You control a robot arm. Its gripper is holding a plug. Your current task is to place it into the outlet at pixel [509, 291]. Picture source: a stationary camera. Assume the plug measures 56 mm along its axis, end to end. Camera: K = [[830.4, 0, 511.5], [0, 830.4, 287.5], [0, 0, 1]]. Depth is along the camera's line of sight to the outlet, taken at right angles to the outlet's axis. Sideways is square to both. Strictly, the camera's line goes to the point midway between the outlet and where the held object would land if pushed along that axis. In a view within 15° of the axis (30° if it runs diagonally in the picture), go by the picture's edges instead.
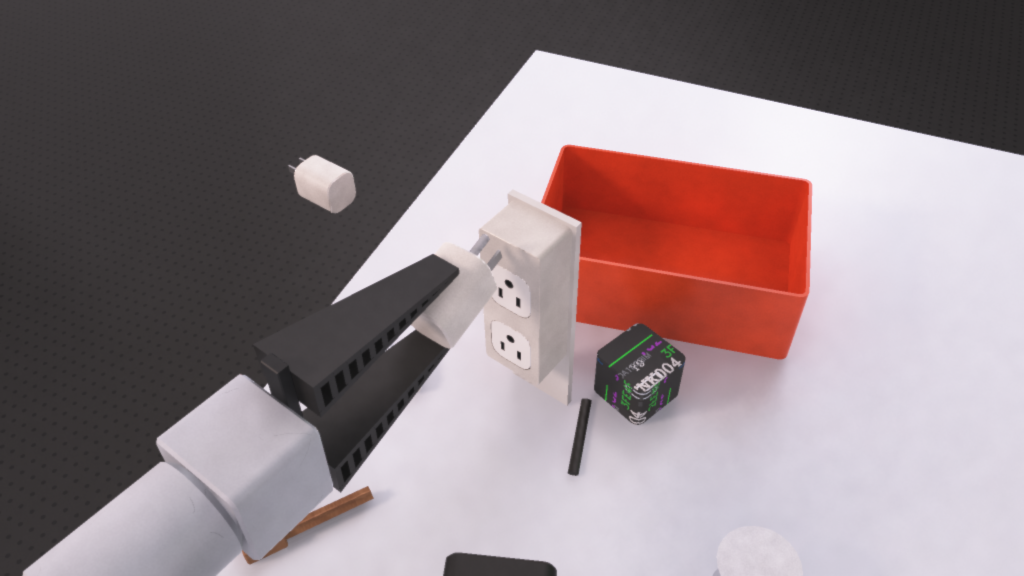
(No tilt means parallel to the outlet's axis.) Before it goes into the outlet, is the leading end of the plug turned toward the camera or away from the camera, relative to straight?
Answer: toward
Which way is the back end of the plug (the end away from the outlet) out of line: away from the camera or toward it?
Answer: Away from the camera
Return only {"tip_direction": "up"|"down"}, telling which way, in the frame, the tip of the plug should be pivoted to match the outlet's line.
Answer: {"tip_direction": "down"}
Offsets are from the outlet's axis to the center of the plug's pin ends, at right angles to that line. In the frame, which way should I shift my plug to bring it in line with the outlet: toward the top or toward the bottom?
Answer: bottom
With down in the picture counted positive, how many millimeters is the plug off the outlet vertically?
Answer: -26.8 mm
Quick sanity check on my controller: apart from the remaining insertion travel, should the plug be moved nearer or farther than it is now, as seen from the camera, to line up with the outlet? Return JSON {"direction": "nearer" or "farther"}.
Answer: {"direction": "farther"}
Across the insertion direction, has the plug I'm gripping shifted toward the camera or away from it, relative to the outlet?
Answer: It has shifted toward the camera.
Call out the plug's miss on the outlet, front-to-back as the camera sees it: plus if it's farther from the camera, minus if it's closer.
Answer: -35.7 mm
